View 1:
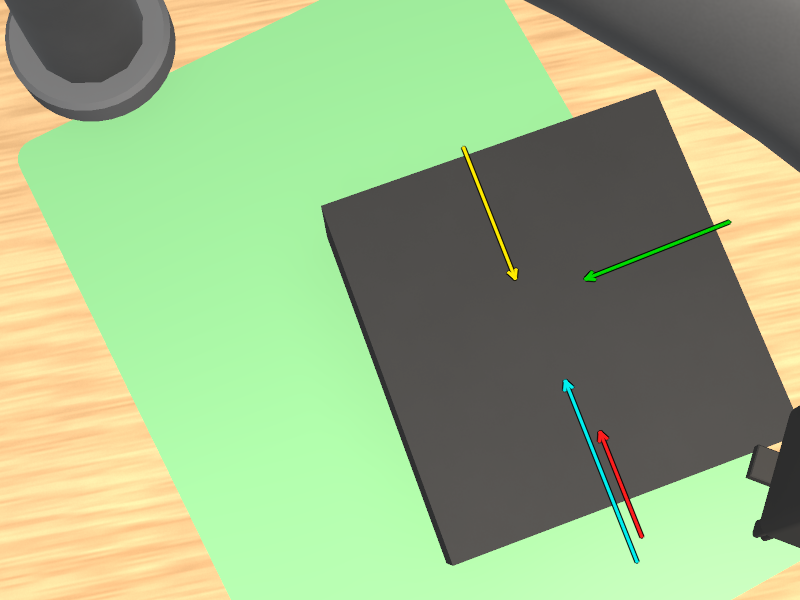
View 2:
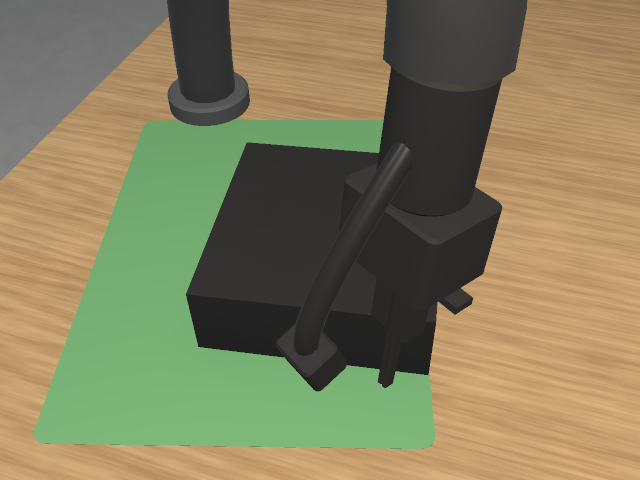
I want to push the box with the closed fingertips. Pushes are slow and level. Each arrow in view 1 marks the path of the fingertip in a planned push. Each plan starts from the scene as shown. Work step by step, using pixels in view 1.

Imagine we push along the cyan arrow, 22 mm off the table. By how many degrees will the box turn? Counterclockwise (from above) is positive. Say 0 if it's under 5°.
Center of mass: (549, 328)
Path: (636, 561) to (565, 381)
Looking along the push, its line passes 1 mm left of the center of mass.
That leaves almost no lever to turn it.
Answer: 0

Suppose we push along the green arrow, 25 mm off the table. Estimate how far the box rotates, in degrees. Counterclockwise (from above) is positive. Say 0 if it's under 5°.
Center of mass: (549, 328)
Path: (729, 221) to (585, 278)
Looking along the push, its line passes 18 mm right of the center of mass.
Pushing on the right turns it counterclockwise.
Answer: 10
